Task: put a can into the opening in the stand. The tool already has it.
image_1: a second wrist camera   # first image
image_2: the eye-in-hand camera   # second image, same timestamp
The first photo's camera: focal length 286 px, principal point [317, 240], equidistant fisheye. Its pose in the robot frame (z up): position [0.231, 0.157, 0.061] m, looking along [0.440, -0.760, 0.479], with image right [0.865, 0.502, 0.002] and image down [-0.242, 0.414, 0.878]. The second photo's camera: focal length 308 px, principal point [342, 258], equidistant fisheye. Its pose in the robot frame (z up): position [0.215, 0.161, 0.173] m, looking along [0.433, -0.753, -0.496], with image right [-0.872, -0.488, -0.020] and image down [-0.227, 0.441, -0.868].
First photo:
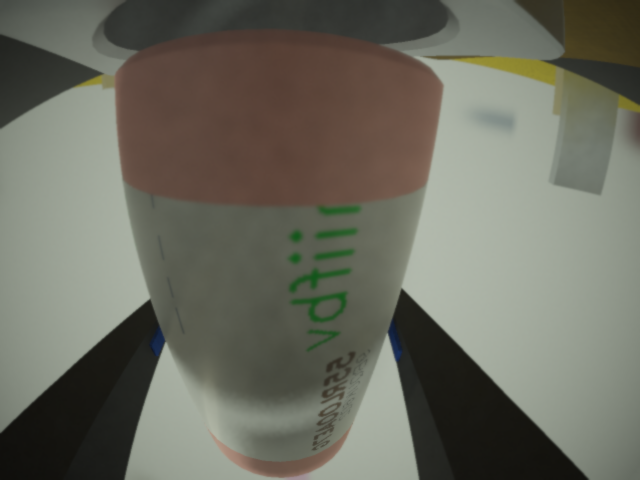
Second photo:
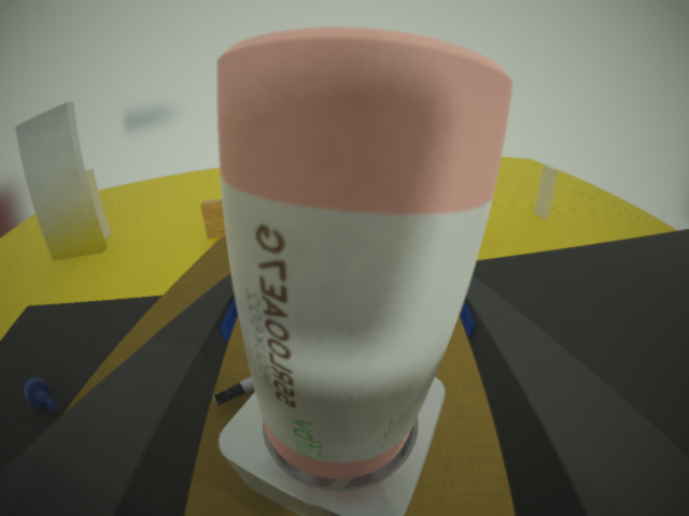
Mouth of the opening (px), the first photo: [275, 33]
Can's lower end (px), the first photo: [280, 61]
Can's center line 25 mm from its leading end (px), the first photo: [275, 174]
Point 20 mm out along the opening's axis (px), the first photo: [277, 123]
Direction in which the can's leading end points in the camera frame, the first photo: [0.08, -0.88, -0.48]
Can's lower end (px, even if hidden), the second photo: [337, 413]
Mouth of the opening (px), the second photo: [340, 418]
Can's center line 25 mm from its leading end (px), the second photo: [340, 380]
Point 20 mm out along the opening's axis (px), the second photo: [338, 394]
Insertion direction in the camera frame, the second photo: [0.02, 0.87, 0.50]
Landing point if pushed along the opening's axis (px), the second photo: [337, 420]
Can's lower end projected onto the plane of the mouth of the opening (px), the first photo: [280, 32]
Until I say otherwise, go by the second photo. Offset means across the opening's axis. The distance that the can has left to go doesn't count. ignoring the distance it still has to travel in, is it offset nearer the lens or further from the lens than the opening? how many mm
nearer the lens, 1.0 mm
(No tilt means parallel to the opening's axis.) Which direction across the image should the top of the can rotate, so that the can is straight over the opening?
Left
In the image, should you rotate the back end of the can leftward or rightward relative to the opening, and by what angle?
Leftward, 4.4°
